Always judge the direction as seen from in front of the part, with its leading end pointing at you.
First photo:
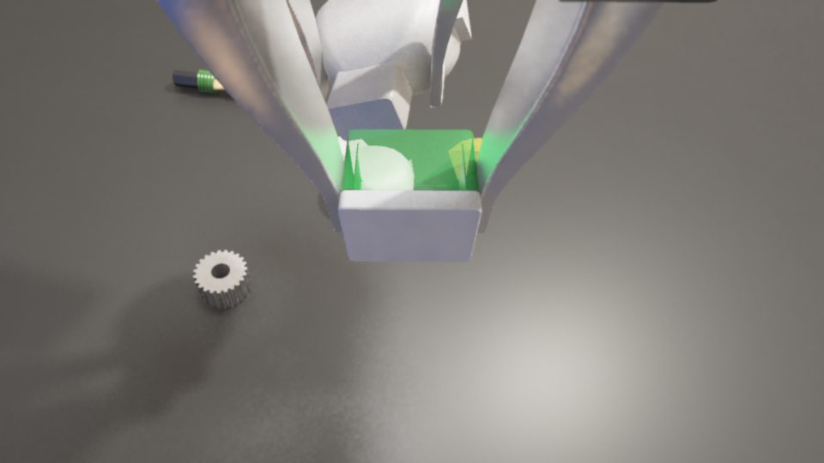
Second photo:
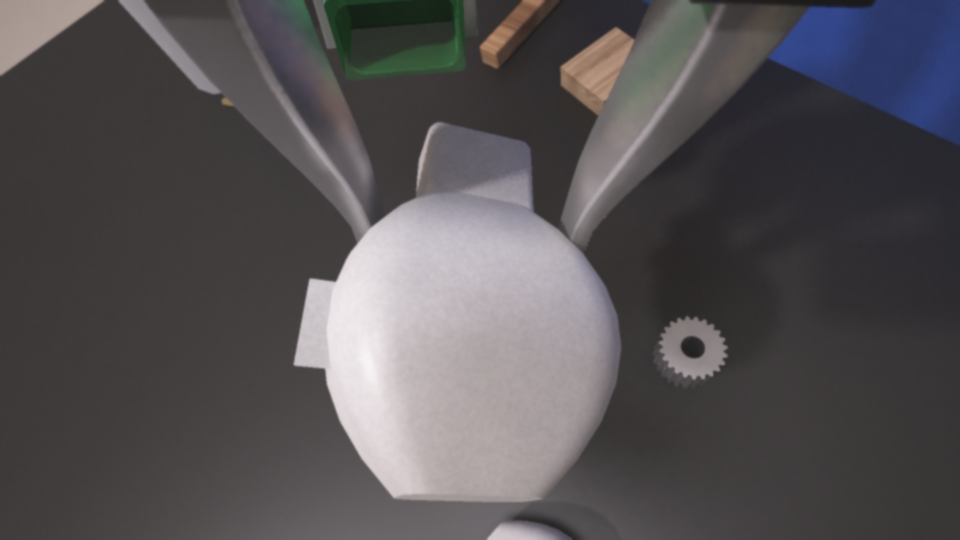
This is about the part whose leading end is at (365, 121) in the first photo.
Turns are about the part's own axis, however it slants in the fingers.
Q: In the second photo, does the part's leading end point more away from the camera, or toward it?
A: away
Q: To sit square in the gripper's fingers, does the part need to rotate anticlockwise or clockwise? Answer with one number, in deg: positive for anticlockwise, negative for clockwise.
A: -16.6
